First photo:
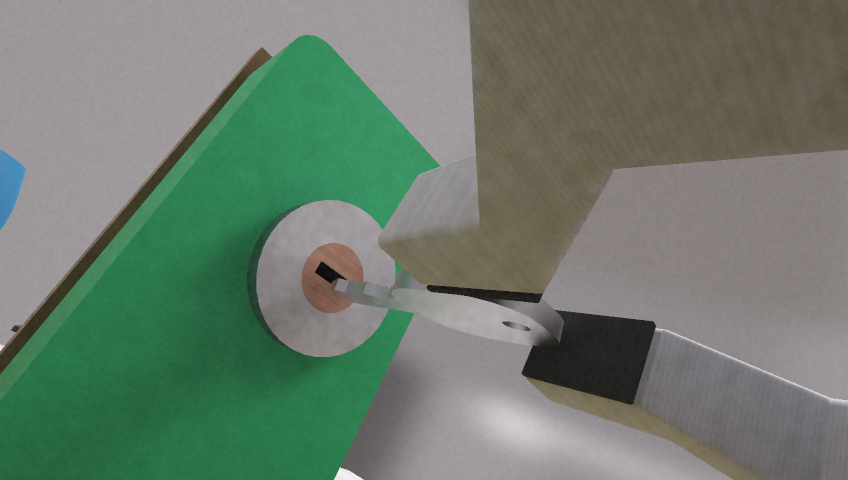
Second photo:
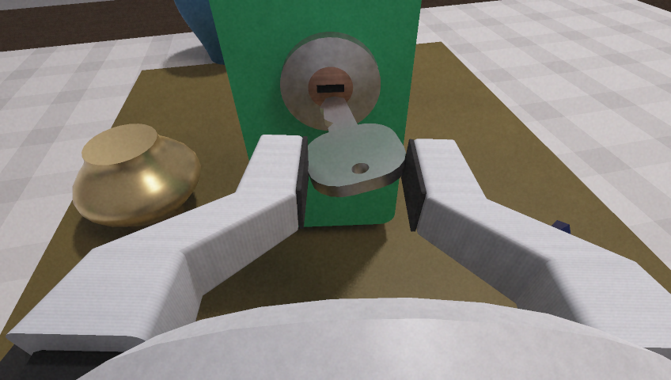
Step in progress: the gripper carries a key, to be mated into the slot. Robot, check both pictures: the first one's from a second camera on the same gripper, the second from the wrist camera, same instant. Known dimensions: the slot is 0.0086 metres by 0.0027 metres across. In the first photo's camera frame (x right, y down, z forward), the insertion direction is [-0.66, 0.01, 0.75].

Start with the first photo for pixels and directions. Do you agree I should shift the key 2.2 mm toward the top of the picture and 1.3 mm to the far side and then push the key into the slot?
No. Swing the key's back end 10° to the near side, pivoting on its leading end. Turn it 8° clockwise, as seen from its back end. Then make that move, and guide it straight in.
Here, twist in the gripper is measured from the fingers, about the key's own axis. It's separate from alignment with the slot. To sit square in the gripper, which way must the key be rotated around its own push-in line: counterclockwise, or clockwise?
It must be rotated clockwise, by 12 degrees.
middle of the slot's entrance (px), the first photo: x=333, y=277
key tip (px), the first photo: x=334, y=289
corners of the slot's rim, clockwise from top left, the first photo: x=321, y=260, x=352, y=283, x=345, y=294, x=314, y=272
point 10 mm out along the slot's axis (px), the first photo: x=361, y=280
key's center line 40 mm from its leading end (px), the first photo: x=523, y=315
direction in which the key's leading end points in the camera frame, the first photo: [-0.78, -0.02, 0.62]
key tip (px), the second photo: x=330, y=100
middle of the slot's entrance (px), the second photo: x=330, y=88
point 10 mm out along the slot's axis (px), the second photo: x=331, y=104
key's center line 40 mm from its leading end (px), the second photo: x=361, y=175
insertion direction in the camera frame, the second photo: [-0.03, -0.69, 0.73]
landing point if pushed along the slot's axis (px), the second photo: x=330, y=95
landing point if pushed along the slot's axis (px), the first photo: x=326, y=288
